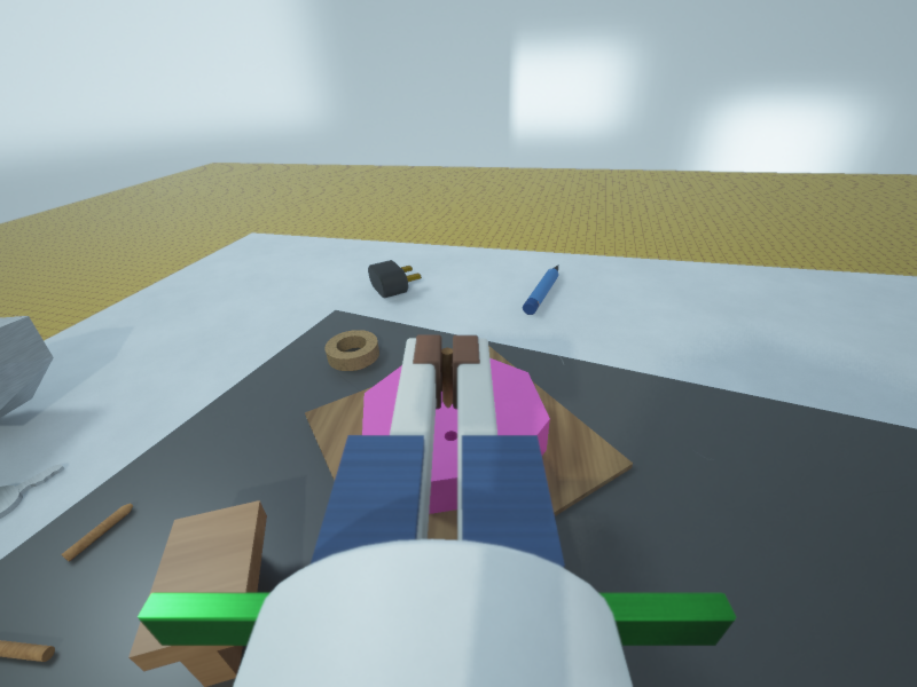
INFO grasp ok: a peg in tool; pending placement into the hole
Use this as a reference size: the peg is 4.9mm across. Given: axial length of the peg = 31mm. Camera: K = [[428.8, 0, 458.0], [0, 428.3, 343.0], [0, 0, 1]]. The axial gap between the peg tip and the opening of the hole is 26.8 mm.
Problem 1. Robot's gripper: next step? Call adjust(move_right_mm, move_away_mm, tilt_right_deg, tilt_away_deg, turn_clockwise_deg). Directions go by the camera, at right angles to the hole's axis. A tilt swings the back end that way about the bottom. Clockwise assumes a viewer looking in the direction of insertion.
adjust(0.4, 7.6, -2, 0, 0)
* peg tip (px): (448, 406)
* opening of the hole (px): (451, 435)
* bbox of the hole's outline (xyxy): [444, 430, 457, 440]
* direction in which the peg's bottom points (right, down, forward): [0.00, 0.83, 0.56]
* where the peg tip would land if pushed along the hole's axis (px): (451, 447)
